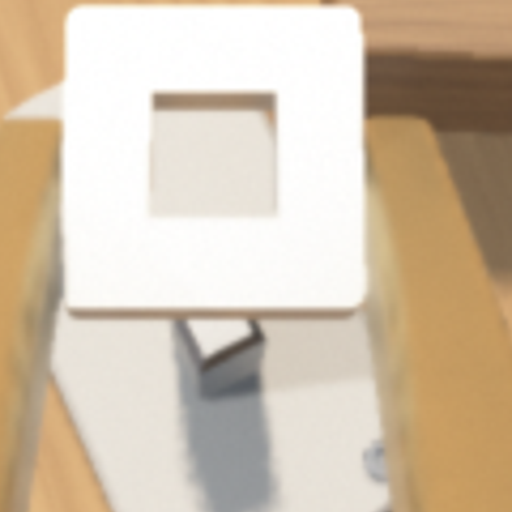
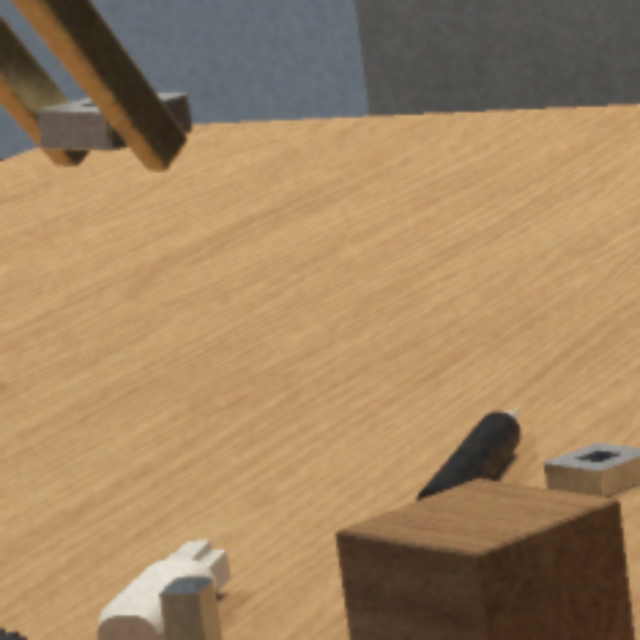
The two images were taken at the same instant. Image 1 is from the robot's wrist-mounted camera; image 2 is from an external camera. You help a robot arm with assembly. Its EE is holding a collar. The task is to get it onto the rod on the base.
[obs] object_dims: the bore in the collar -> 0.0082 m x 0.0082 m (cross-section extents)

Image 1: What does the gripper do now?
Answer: Roll the collar 26 degrees counterclockwise, as seen from its rear end. Then push it straight on.
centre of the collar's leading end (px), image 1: (213, 173)
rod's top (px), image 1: (216, 320)
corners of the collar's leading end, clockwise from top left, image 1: (75, 32), (353, 33), (358, 320), (65, 321)
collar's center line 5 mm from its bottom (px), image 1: (213, 158)
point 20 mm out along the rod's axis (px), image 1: (216, 293)
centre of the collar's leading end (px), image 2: (118, 140)
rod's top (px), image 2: (185, 580)
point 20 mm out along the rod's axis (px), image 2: (169, 472)
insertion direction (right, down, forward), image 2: [0.09, 0.96, 0.27]
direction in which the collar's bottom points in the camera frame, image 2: [0.09, 0.96, 0.27]
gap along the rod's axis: 79.1 mm
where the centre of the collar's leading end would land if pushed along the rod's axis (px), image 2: (184, 580)
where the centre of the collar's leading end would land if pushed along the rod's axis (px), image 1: (213, 321)

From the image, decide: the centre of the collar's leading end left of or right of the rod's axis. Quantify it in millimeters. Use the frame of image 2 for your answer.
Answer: left, 0.2 mm
